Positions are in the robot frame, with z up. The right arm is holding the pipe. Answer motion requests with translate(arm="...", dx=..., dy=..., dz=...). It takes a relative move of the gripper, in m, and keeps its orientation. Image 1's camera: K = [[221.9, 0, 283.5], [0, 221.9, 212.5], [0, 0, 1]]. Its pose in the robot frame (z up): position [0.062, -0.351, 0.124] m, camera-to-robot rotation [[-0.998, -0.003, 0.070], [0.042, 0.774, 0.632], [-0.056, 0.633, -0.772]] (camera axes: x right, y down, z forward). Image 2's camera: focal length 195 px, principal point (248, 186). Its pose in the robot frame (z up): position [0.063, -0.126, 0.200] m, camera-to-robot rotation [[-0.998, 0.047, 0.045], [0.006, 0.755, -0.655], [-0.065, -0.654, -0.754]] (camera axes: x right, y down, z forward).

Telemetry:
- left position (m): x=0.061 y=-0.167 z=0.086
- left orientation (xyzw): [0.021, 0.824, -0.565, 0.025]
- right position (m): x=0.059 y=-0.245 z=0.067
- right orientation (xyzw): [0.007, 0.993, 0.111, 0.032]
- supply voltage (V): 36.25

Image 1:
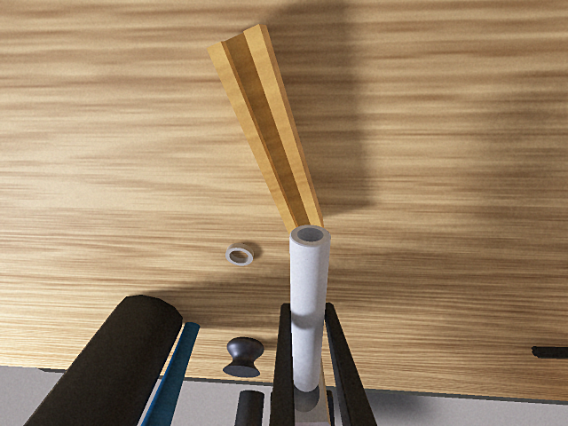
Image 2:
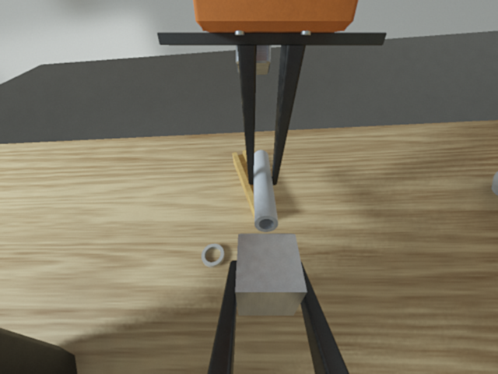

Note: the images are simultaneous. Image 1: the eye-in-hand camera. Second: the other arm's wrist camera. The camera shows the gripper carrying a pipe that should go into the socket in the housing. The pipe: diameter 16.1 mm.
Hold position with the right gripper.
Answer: translate(arm="right", dx=0.000, dy=0.000, dz=0.000)
